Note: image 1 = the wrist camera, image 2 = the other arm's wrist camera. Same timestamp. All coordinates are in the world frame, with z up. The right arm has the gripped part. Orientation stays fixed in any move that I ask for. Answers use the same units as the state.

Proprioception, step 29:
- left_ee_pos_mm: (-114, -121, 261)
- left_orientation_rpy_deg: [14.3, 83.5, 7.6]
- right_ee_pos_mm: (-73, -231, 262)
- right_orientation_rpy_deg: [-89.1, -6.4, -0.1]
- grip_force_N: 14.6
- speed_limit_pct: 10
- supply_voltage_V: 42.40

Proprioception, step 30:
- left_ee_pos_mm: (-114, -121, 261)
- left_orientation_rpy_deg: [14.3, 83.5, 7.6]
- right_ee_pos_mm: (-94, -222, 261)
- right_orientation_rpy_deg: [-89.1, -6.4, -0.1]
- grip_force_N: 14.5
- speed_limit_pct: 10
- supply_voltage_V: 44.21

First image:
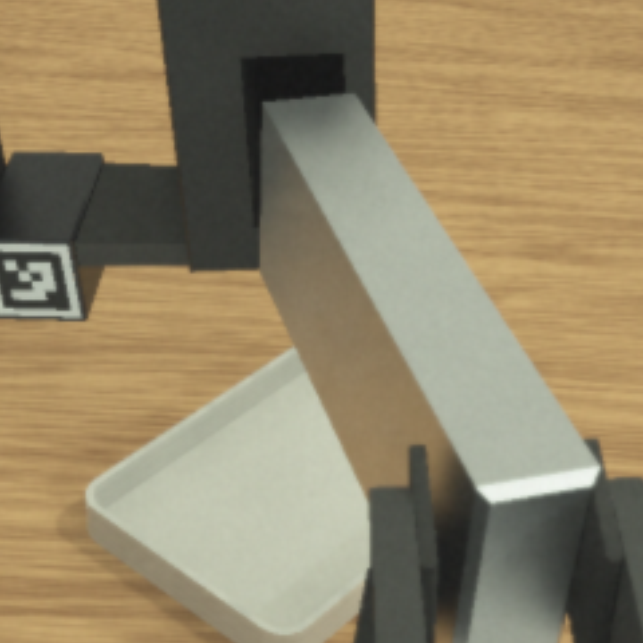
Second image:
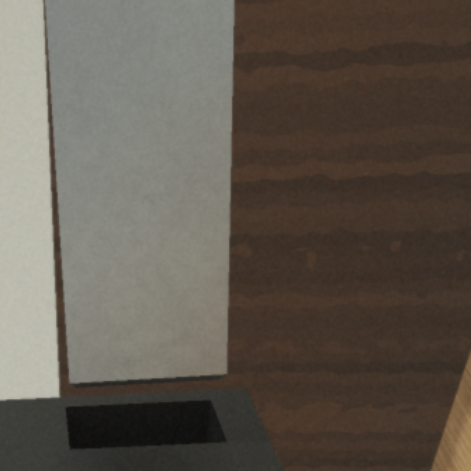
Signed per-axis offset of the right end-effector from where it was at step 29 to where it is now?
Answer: (-21, 9, -1)

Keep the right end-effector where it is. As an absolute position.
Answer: (-94, -222, 261)

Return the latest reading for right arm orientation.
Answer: [-89.1, -6.4, -0.1]
